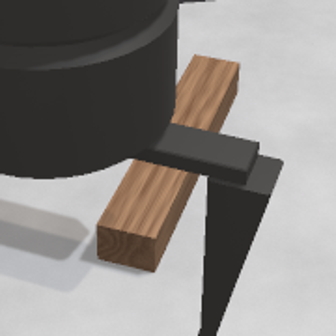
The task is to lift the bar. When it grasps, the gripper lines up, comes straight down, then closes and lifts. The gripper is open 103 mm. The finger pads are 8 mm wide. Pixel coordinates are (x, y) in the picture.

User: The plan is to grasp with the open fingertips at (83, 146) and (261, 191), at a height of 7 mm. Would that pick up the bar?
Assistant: Yes.
